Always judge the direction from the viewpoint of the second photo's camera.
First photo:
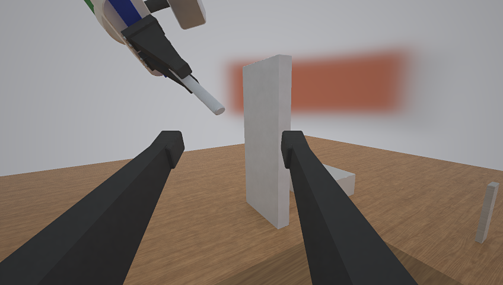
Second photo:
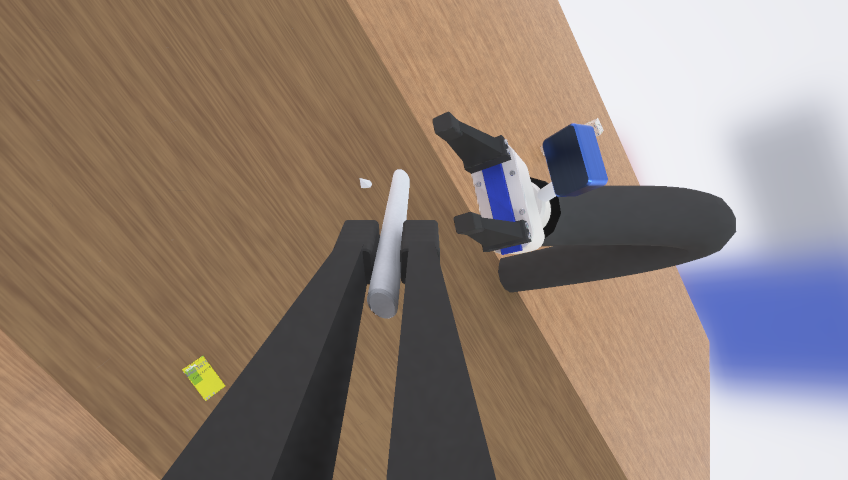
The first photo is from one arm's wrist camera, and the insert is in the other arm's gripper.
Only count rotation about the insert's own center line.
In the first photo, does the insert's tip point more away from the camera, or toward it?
toward
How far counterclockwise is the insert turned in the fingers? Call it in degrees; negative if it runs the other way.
+17
